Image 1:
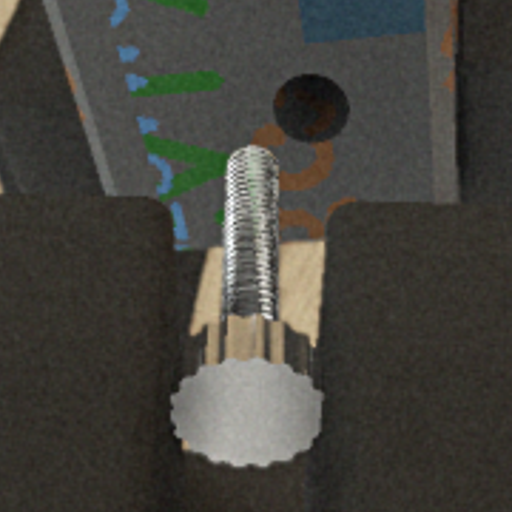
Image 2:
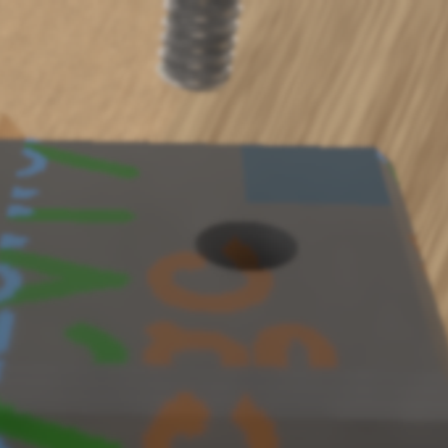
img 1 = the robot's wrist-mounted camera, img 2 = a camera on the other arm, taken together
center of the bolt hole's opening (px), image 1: (311, 109)
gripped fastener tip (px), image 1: (252, 167)
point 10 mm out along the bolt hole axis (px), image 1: (292, 211)
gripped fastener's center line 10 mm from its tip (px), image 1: (250, 283)
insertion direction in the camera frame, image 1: [0.14, -0.77, 0.62]
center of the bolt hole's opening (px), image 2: (246, 245)
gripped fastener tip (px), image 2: (193, 77)
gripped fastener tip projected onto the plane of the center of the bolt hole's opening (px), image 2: (188, 237)
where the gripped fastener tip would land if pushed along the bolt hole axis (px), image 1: (267, 103)

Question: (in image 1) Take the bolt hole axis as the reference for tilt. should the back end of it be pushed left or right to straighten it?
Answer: left

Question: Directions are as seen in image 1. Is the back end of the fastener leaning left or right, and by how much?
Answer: Right, 7°

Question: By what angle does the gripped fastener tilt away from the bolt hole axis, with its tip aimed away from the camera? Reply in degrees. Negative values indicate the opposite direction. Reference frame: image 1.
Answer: 1
